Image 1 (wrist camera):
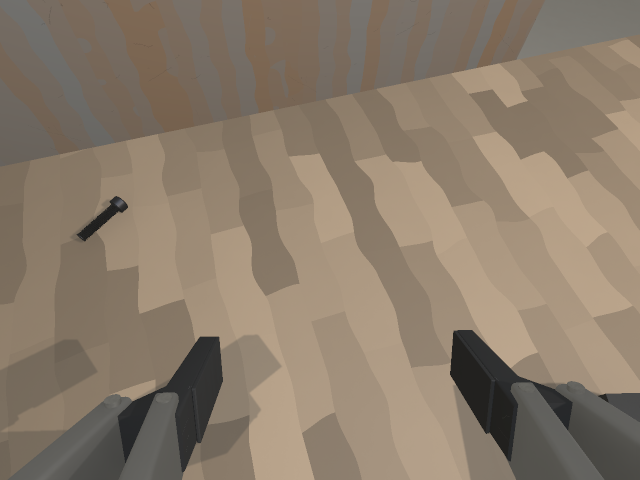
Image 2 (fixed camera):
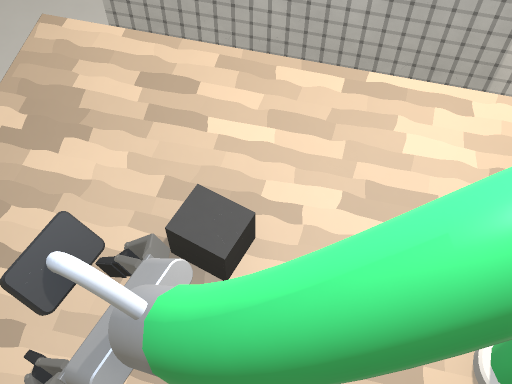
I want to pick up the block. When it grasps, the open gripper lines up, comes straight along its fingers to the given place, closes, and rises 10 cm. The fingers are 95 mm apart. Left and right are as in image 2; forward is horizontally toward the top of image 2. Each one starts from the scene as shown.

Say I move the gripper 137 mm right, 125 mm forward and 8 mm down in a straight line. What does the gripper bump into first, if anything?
Nothing

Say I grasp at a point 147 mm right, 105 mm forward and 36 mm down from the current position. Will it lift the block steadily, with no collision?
Yes.

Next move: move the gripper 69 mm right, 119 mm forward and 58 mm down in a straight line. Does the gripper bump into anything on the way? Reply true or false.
true

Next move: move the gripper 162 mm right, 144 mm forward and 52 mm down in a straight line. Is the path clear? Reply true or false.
false

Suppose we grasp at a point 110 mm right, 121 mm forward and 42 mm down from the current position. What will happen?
It's held firmly, and lifts cleanly.

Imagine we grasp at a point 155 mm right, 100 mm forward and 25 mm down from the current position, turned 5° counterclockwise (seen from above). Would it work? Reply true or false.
false
